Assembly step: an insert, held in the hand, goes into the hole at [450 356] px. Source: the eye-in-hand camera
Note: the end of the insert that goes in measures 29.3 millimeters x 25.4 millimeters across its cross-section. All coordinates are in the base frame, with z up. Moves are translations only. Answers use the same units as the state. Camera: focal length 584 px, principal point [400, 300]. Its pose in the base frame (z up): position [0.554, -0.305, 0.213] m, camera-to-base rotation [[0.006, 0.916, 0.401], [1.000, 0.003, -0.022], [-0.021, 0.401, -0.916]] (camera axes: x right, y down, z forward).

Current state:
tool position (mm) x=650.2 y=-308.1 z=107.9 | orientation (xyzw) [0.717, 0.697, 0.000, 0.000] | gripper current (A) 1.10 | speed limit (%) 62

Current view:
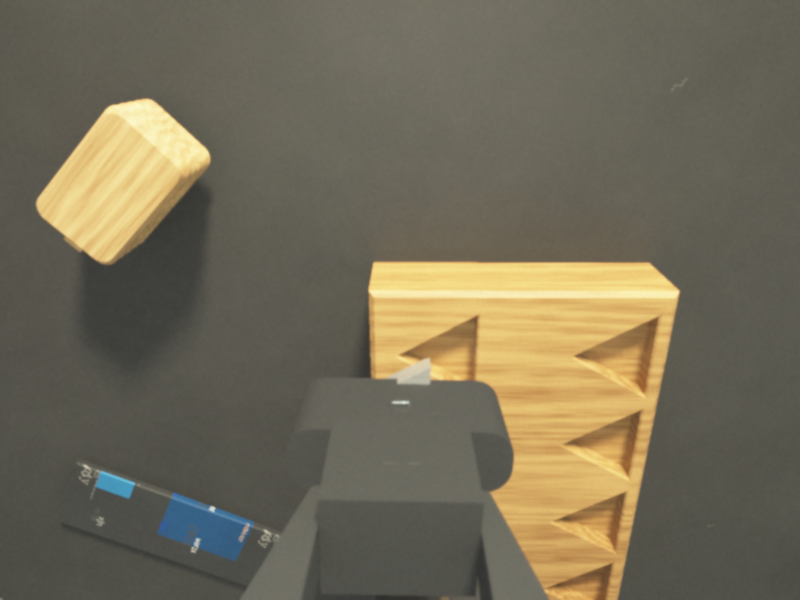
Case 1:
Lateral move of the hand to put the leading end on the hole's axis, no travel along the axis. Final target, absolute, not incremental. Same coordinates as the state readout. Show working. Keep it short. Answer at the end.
Now at x=650.2 y=-308.1 z=107.9
Move by x=3.4 y=17.3 z=0.0
x: 650.2 + 3.4 = 653.6
y: -308.1 + 17.3 = -290.8
z: 107.9 + 0.0 = 107.9
Answer: x=653.6 y=-290.8 z=107.9
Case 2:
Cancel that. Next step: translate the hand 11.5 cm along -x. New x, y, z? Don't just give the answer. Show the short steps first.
Now at x=650.2 y=-308.1 z=107.9
Move by x=-115.0 y=0.0 z=0.0
x: 650.2 - 115.0 = 535.2
y: -308.1 + 0.0 = -308.1
z: 107.9 + 0.0 = 107.9
Answer: x=535.2 y=-308.1 z=107.9
